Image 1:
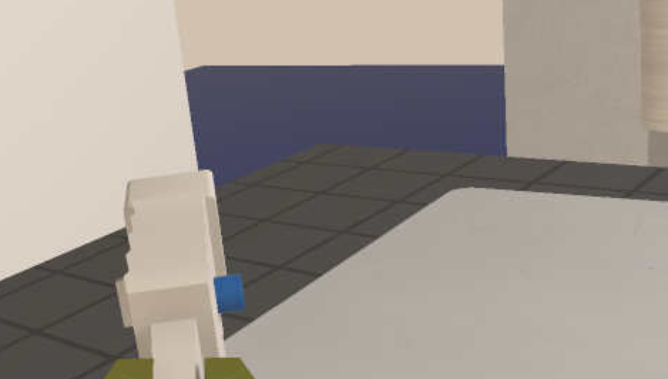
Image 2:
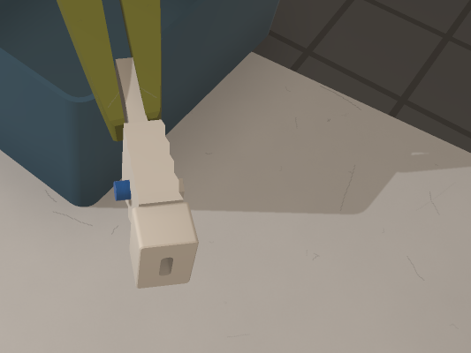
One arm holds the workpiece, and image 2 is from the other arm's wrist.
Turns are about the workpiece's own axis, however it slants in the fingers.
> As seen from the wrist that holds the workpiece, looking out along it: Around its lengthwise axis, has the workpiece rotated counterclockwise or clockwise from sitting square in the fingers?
counterclockwise
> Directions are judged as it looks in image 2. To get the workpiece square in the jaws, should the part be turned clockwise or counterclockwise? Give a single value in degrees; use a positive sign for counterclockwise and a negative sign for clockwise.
8
